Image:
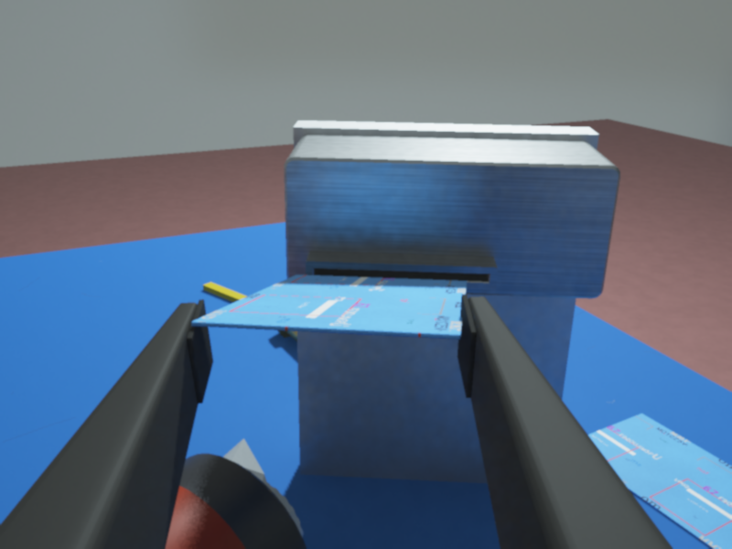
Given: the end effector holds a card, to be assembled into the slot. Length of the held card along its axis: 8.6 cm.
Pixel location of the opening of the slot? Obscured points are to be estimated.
[400, 275]

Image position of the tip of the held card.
[380, 279]

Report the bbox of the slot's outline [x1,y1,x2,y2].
[313, 268, 489, 282]

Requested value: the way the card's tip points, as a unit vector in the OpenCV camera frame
[0.17, -0.11, 0.98]

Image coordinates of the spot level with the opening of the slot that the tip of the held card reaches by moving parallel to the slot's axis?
[380, 275]

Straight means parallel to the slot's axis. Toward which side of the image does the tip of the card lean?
Right

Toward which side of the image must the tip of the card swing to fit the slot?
Left

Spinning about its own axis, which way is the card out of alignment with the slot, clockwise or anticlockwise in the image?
It's out anticlockwise.

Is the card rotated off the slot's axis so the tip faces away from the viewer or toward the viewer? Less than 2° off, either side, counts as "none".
Away

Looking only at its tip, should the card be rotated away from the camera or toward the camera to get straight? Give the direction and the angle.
Toward the camera, 15°

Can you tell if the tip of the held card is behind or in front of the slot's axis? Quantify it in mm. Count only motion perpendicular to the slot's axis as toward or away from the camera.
0.3 mm behind
